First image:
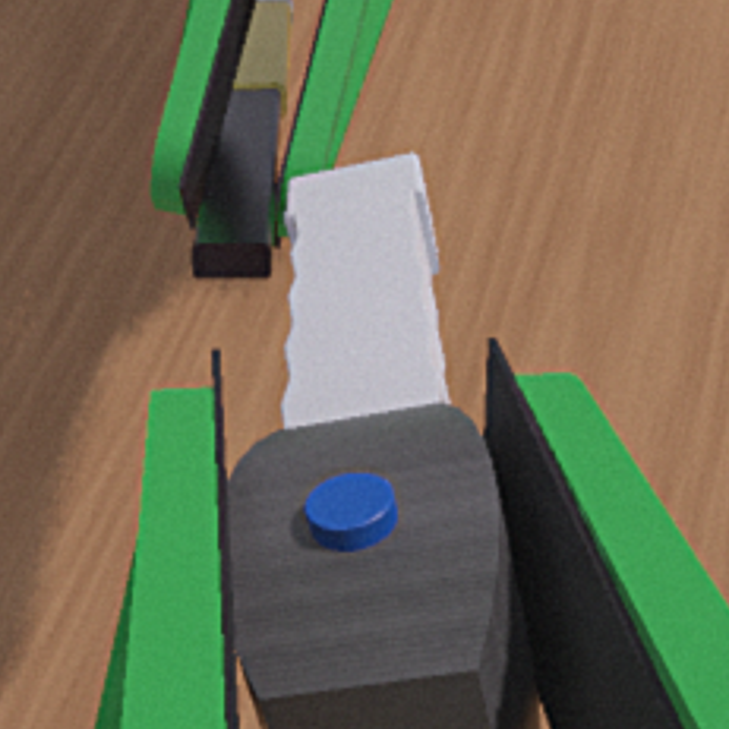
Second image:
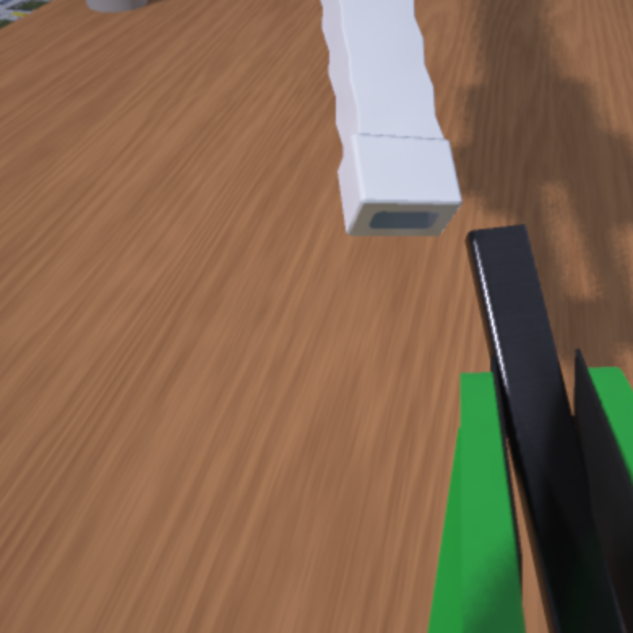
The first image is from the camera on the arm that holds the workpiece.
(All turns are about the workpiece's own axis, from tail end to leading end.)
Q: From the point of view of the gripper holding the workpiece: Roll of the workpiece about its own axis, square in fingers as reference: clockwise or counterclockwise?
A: Counterclockwise

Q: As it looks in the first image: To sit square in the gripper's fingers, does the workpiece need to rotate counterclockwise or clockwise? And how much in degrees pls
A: 13° clockwise
